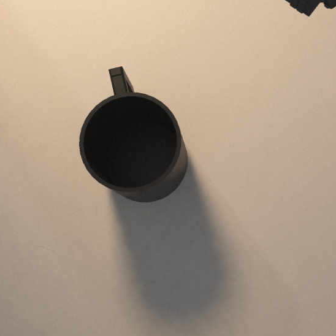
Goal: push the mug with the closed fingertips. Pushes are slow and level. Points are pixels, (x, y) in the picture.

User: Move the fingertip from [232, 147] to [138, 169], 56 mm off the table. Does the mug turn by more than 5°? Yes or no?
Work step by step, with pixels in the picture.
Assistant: In the picture, it goes mostly left.
The center of mass is at [138, 146]. Projected to the push's height, it's at [135, 143].
The push's line passes below the center of mass.
Pushing left, below the center of mass, turns it clockwise.
Answer: Yes
